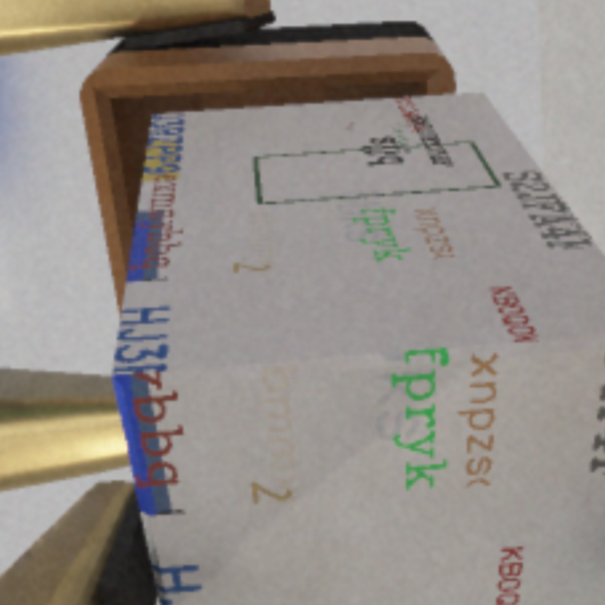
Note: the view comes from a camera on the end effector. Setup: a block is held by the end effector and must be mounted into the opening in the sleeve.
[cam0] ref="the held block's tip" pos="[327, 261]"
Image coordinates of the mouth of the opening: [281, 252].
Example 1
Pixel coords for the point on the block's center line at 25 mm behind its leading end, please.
[342, 329]
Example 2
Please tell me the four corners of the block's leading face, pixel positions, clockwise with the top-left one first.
[160, 118], [475, 97], [464, 378], [202, 400]
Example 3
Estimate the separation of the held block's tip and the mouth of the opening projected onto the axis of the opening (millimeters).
8
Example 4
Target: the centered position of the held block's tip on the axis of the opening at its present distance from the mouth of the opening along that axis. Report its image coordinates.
[281, 266]
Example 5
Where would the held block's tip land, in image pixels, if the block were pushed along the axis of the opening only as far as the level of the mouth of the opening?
[326, 247]
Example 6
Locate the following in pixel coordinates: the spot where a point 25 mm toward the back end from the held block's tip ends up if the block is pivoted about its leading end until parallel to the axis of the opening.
[331, 318]
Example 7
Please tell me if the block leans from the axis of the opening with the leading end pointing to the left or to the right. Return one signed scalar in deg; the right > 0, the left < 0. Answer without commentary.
-3.5
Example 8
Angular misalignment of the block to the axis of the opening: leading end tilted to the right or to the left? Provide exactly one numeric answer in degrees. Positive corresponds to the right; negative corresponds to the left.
-3.5
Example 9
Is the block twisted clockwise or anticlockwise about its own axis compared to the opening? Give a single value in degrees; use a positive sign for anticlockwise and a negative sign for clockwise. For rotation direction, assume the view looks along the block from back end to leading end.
0.0
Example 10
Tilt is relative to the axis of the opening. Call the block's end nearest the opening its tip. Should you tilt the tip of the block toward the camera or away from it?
away
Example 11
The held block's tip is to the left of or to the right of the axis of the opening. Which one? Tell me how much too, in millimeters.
8 mm right
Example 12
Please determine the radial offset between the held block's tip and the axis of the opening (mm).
8
